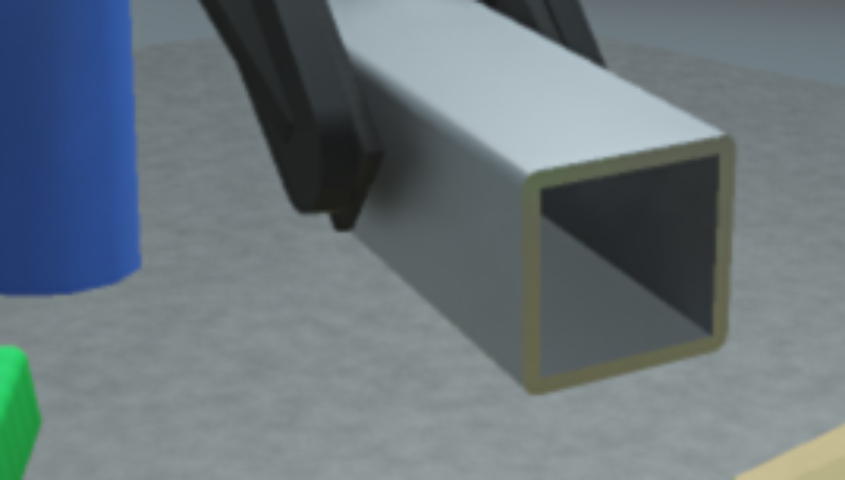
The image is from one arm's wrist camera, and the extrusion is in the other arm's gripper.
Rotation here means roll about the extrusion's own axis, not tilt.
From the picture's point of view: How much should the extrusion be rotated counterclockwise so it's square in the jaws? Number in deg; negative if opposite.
-5
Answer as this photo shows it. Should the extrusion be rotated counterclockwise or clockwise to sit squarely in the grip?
clockwise
